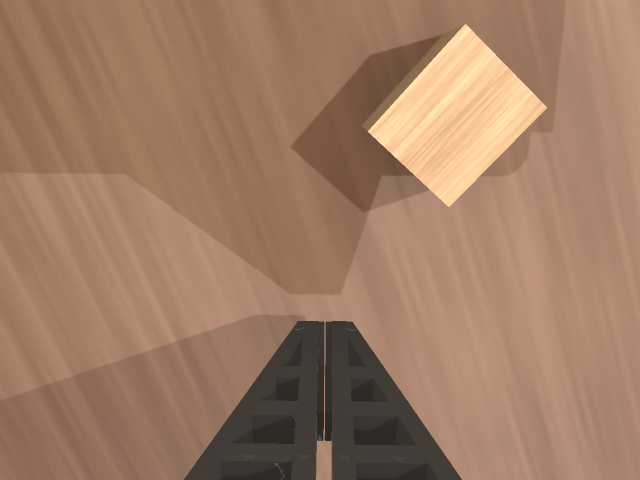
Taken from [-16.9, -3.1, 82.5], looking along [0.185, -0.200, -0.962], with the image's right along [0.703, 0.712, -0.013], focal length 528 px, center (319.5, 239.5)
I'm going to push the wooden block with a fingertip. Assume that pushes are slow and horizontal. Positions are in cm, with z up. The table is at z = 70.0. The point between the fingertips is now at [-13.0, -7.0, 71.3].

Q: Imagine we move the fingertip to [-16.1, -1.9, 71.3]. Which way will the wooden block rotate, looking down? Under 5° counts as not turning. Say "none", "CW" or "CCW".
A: CW

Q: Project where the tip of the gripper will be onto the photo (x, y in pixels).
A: [397, 76]

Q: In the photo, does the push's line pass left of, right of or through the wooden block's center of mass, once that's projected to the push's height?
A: Left of it
